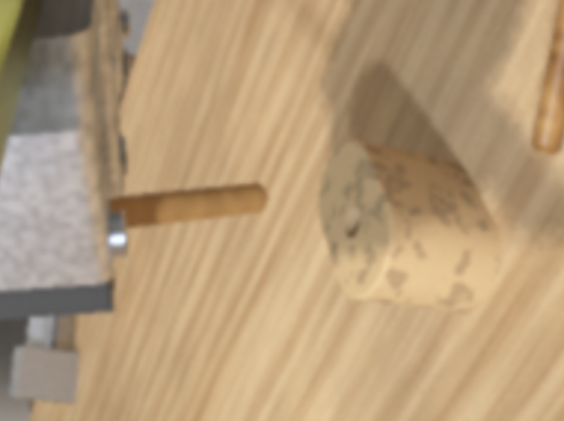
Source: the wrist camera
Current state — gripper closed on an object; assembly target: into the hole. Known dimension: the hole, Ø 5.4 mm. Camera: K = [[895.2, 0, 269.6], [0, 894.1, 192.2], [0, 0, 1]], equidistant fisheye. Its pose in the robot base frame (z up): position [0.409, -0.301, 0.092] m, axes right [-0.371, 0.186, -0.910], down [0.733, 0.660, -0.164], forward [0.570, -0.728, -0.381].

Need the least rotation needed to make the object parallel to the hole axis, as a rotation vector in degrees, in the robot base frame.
[21, 0, 0]
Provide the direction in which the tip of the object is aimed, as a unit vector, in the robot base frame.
[0.00, -0.35, -0.94]
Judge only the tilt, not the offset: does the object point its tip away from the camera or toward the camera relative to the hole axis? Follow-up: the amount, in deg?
Away, 16°
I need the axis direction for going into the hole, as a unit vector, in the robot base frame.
[0.00, 0.00, -1.00]
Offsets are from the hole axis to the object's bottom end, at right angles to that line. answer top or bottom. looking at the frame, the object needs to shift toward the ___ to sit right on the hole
bottom
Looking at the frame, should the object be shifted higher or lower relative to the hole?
Lower
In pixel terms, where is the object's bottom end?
(262, 197)
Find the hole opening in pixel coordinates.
(352, 222)
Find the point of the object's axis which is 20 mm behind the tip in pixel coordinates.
(153, 209)
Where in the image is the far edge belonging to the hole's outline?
(345, 221)
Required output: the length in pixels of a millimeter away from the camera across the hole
2.8
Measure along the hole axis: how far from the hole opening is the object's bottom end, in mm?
17.1 mm
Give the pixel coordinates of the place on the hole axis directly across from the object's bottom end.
(259, 206)
